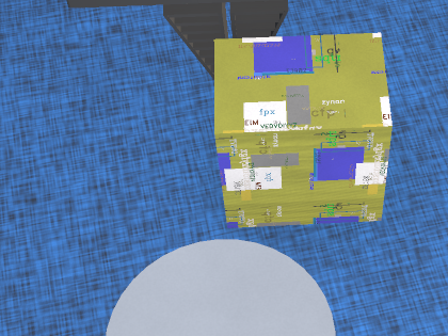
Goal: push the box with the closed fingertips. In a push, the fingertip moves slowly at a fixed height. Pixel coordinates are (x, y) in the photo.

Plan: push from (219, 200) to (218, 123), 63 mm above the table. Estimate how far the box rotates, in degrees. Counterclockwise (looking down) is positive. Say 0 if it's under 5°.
-21
